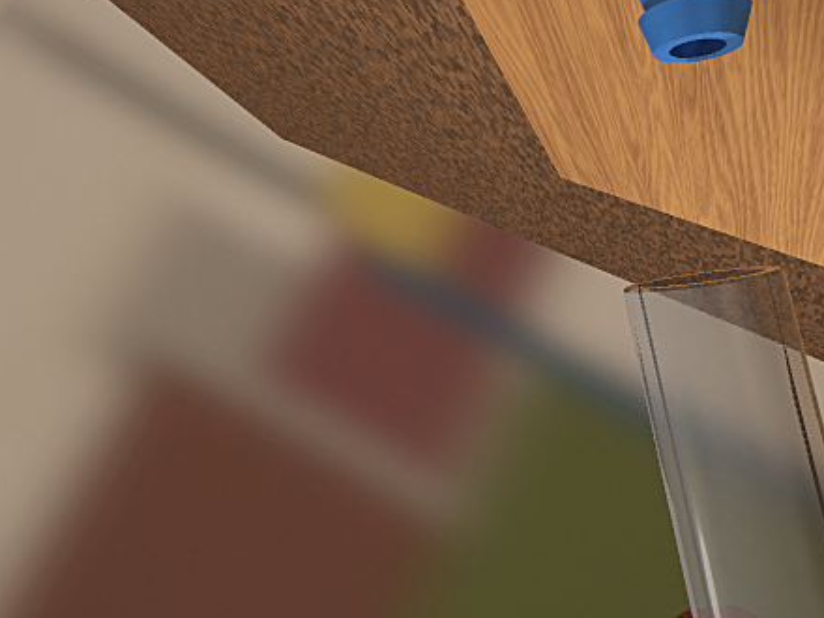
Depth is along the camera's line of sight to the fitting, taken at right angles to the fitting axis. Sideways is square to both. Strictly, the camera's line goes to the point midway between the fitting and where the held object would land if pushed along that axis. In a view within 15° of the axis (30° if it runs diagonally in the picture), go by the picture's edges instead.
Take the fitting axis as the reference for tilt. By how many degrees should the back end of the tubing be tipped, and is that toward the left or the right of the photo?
6°, toward the left.
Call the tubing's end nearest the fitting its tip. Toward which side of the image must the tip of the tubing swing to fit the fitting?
Right
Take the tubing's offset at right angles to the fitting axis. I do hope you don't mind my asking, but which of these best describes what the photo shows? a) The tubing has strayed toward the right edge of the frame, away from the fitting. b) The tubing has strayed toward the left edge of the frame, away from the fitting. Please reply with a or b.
b
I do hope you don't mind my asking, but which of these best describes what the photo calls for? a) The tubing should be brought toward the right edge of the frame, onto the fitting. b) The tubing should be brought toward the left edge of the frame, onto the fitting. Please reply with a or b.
a
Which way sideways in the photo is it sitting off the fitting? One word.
left
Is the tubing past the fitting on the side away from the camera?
No
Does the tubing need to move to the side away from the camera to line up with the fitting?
Yes
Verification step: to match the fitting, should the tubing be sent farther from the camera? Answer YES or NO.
YES
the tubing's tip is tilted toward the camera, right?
yes
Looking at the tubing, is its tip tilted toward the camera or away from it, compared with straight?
toward
